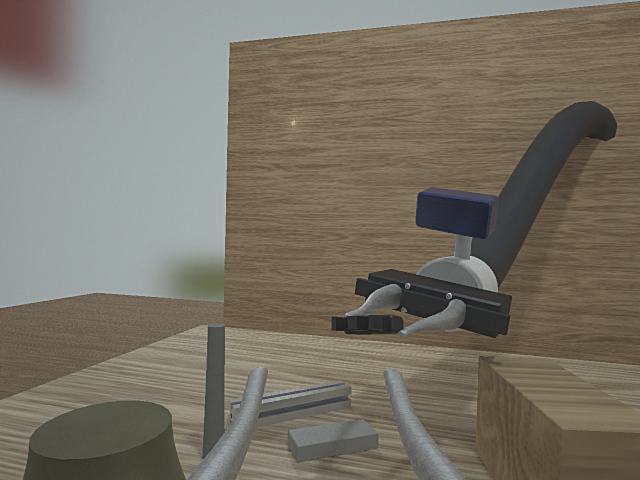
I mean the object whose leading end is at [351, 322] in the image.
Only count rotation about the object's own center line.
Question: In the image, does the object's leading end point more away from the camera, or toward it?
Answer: toward

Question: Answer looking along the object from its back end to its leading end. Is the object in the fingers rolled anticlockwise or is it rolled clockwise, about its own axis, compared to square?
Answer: clockwise

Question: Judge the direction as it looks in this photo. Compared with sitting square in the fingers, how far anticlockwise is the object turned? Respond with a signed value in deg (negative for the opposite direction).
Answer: 17
